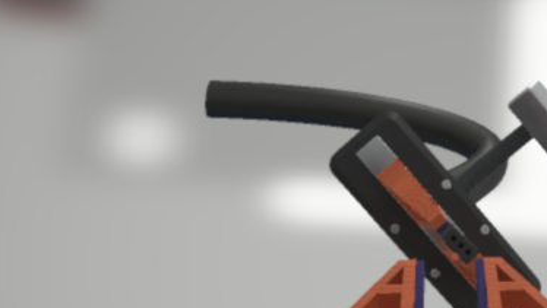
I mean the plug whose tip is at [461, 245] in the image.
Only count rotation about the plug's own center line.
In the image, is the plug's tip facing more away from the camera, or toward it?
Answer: toward

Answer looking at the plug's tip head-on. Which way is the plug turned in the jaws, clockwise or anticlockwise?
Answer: anticlockwise
